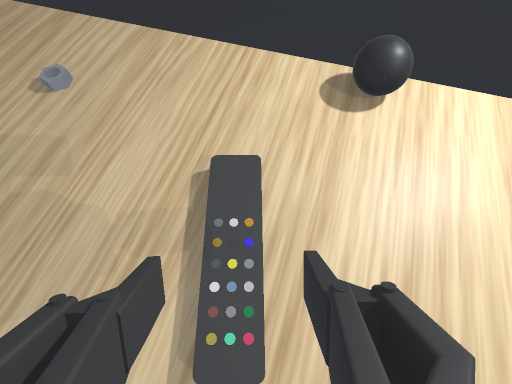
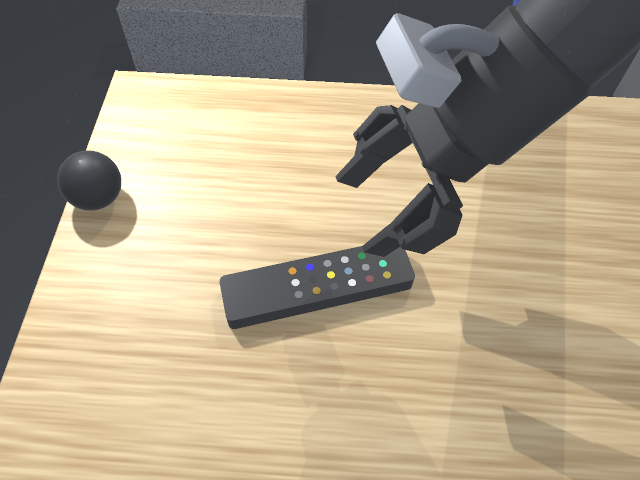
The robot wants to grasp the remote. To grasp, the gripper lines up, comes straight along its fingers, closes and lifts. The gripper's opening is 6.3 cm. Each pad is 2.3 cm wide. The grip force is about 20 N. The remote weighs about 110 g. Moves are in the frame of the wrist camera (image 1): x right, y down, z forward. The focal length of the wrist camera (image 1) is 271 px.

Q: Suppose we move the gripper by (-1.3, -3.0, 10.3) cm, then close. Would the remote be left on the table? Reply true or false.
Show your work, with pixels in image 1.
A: Open fingertips: (189, 203) and (265, 201)
Their height above the table: 1.4 cm
Way in: clear.
The fingers overlap it by 1.5 cm from their tips.
Width at the pads: 4.4 cm
Once gripped, the pads press on it head-on.
Weight: about 110 g
Center of mass: (233, 250)
The pads can hold that.
Answer: false
